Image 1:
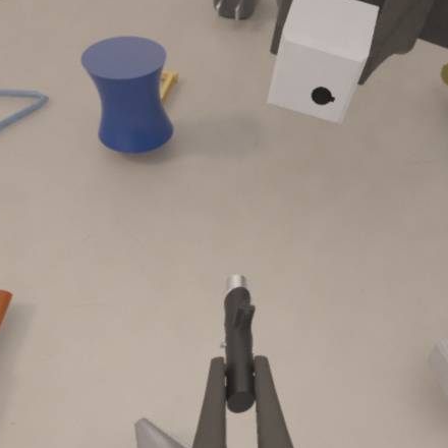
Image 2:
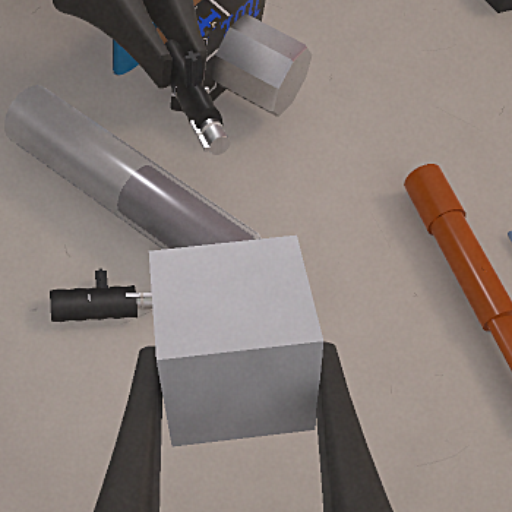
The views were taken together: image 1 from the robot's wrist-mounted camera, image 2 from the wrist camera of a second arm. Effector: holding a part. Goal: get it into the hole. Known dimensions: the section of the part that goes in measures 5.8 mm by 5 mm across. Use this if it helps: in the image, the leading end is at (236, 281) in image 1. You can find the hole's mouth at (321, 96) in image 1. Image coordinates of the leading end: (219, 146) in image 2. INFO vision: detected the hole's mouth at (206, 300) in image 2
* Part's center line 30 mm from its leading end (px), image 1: (240, 401)
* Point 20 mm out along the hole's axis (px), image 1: (306, 152)
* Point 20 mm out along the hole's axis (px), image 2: (195, 213)
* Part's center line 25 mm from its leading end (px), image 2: (179, 73)
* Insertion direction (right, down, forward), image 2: [0.11, 0.76, -0.64]
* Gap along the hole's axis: 53 mm
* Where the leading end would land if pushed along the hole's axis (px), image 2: (254, 340)
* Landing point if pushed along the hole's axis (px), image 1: (284, 122)
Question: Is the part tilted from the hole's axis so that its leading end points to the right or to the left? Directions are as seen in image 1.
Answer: Left
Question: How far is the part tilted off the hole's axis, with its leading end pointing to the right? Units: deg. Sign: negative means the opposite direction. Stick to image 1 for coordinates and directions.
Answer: -15
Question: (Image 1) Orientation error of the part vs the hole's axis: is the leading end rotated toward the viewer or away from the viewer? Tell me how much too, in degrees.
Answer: Away, 7 degrees
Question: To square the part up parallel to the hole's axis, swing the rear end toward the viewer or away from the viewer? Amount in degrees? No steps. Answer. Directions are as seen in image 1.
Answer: Away, 7 degrees
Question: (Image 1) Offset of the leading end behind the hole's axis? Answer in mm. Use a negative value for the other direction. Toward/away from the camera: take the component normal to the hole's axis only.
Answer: 11
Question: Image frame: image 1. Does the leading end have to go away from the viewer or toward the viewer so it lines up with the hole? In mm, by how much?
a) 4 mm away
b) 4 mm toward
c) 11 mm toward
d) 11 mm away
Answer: c
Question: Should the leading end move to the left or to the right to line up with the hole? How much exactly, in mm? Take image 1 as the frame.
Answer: Right, 7 mm
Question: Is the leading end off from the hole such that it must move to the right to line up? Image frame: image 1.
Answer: Yes
